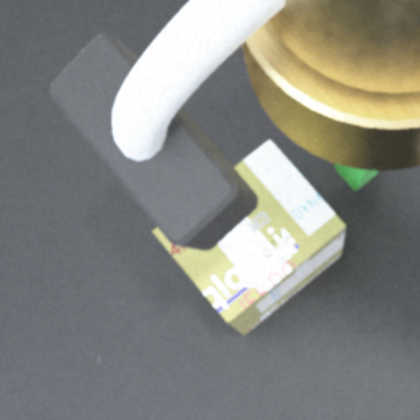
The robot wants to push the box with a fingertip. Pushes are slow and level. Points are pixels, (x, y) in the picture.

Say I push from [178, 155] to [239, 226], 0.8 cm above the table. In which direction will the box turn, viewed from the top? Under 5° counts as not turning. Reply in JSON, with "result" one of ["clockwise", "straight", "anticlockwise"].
{"result": "straight"}
